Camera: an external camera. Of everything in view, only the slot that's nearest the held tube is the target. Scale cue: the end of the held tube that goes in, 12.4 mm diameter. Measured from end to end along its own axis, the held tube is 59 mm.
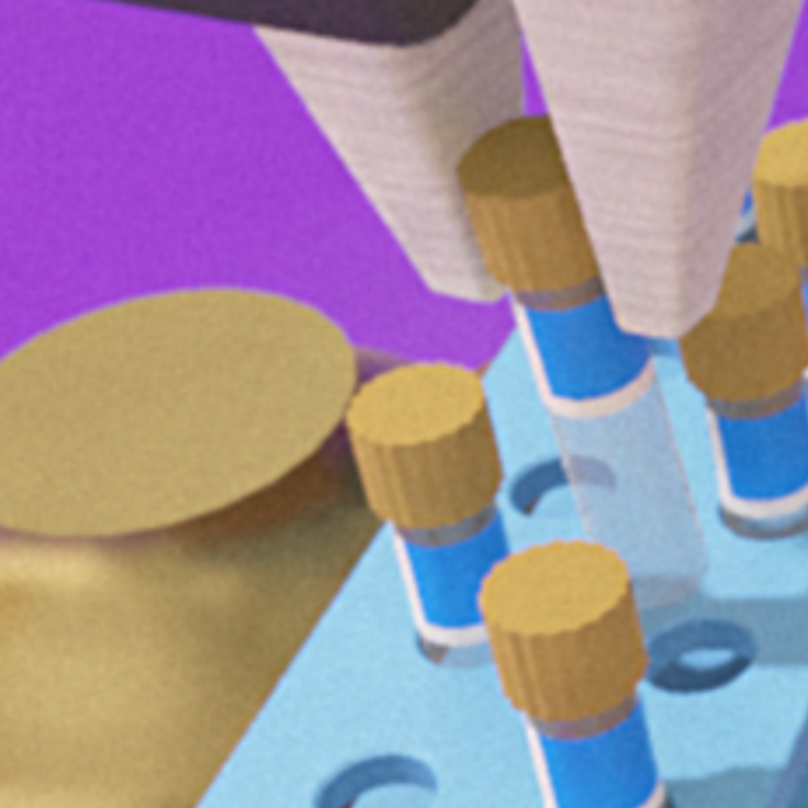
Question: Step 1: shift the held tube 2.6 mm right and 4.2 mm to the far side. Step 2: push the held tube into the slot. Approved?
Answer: Not yet. That move goes the wrong way. Swing the held tube's upper end 4 degrees right and 3 degrees to the far side, pivoting on its tip. Move the held tube 2.6 mm right and 4.2 mm to the near side. Then slide it straight in.
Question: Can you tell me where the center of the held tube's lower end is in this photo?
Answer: (657, 575)
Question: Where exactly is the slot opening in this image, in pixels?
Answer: (697, 653)
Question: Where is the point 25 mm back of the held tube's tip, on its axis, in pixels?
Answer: (606, 408)
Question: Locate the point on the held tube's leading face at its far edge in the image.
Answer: (651, 544)
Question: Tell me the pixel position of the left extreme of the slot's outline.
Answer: (640, 665)
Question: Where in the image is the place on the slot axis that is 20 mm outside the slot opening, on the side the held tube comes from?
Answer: (668, 516)
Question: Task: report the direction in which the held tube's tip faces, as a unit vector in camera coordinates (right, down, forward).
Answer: [0.14, 0.75, 0.64]
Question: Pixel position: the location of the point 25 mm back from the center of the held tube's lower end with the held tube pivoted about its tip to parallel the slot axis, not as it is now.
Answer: (620, 398)
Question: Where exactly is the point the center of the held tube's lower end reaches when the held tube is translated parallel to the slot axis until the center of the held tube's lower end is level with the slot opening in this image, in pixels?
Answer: (670, 635)
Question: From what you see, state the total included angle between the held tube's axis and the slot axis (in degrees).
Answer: 5 degrees
